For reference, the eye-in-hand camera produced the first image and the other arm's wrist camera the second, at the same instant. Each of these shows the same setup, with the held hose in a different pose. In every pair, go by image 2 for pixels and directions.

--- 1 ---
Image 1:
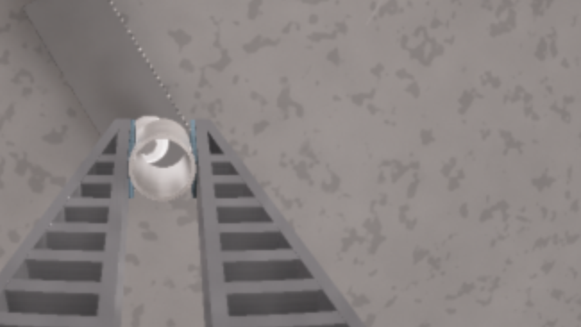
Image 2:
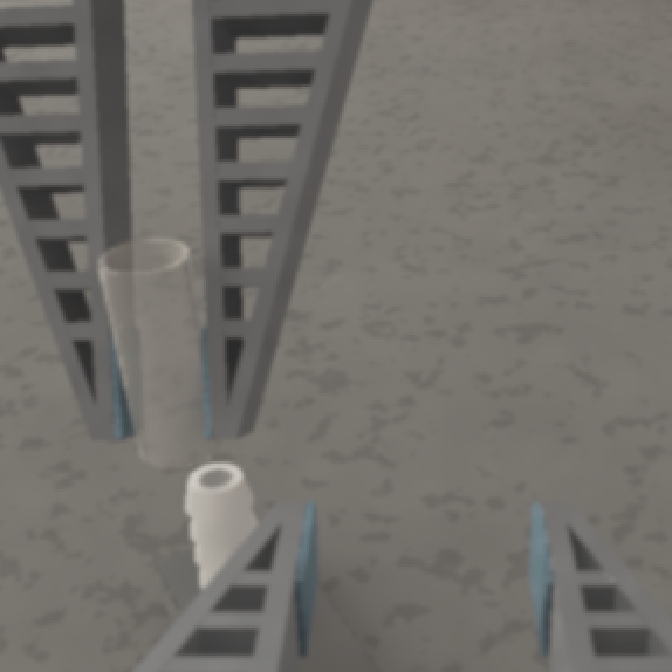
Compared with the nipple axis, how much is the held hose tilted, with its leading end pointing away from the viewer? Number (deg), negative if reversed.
0.0

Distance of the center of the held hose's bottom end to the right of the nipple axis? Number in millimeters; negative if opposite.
-5.8

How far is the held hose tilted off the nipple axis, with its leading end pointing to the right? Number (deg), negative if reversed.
0.3

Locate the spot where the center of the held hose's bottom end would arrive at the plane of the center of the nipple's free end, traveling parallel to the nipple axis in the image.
[187, 480]

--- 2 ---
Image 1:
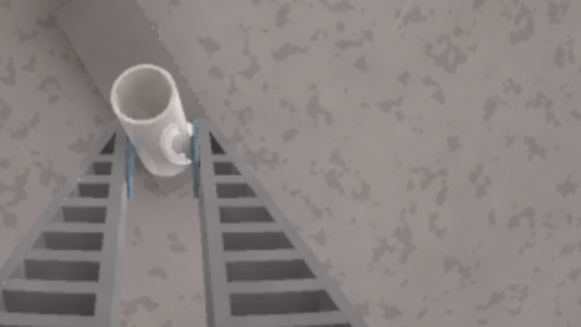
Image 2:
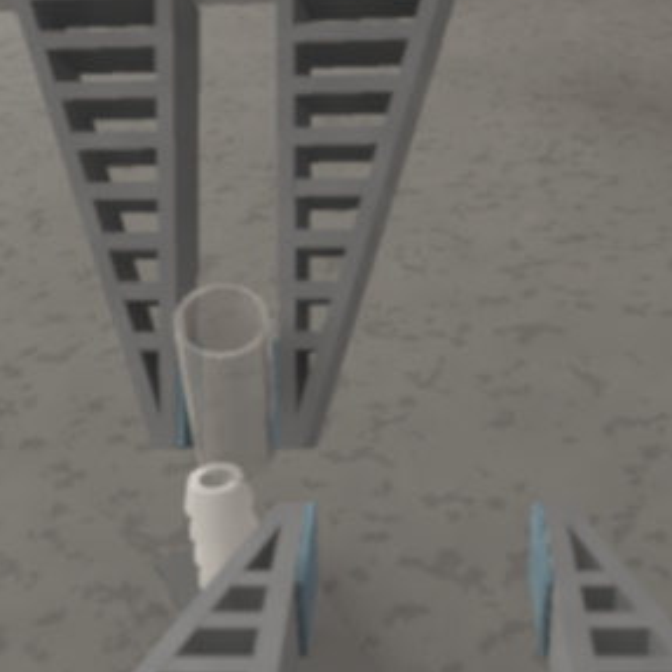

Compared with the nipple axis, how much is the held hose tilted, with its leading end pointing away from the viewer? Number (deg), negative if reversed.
25.2

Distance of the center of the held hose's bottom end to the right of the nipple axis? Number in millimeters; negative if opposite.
5.5

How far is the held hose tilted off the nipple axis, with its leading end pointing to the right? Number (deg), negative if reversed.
-1.0

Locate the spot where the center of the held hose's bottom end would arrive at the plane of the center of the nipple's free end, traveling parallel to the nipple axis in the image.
[241, 473]
